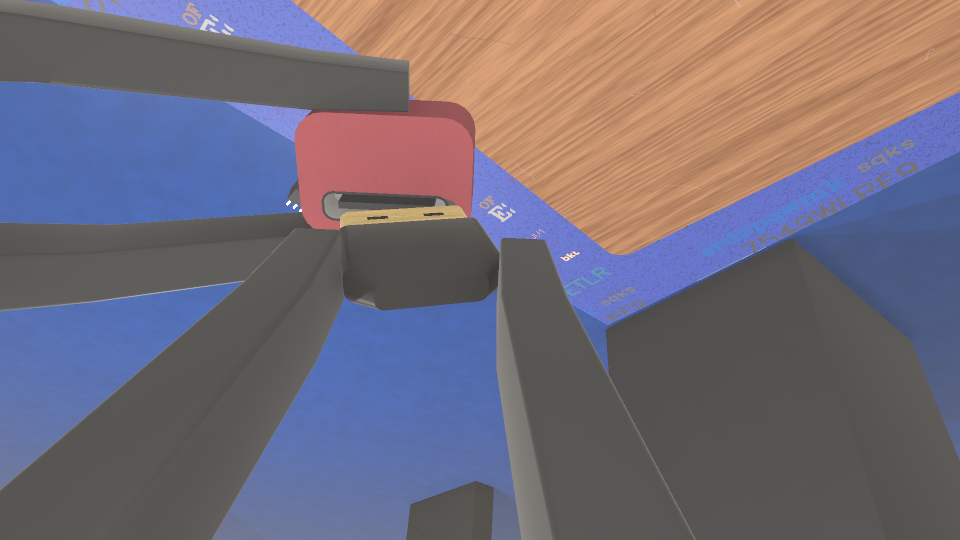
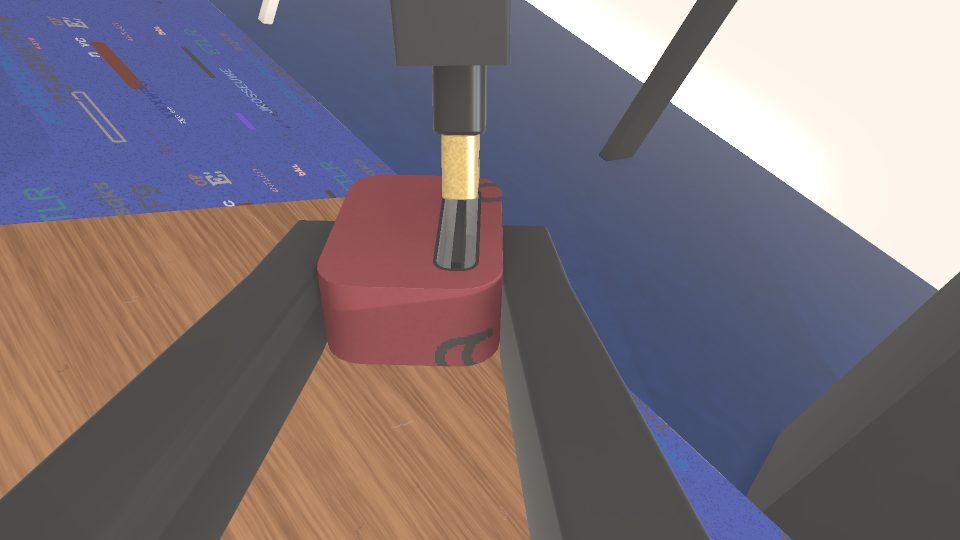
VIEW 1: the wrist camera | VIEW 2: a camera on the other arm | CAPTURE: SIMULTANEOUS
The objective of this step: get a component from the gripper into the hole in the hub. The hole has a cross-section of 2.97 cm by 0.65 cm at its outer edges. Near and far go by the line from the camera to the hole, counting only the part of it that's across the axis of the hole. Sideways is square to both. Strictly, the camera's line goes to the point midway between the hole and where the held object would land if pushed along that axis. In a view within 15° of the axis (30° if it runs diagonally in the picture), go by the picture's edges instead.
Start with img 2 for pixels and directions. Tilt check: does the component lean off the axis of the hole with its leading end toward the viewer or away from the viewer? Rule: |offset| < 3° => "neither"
Toward
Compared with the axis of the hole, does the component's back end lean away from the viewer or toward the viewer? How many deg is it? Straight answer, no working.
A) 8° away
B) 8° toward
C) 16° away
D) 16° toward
C
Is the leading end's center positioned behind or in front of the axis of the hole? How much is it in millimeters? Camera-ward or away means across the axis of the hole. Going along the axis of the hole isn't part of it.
Behind, 5 mm
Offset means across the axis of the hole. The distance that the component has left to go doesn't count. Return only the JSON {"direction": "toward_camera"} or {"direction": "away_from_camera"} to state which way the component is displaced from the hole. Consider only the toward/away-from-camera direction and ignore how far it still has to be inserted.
{"direction": "away_from_camera"}
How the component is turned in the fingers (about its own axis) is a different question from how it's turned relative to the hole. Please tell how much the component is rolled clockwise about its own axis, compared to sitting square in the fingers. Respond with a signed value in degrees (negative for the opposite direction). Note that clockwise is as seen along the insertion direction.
0
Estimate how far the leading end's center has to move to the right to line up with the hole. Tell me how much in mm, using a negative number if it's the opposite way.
-1
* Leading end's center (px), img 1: (402, 219)
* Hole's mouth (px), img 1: (385, 208)
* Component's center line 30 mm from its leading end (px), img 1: (426, 277)
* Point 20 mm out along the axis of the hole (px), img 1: (371, 243)
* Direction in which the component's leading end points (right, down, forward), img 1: [-0.26, -0.44, 0.86]
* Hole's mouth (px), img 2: (459, 224)
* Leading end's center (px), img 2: (462, 185)
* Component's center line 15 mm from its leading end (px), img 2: (462, 102)
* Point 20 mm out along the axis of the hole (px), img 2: (459, 119)
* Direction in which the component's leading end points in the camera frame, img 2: [-0.01, 0.96, 0.29]
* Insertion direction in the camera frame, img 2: [-0.02, 0.84, 0.55]
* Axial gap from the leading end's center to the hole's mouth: 5 mm
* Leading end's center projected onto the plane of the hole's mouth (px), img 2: (462, 212)
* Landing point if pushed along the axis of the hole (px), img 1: (405, 210)
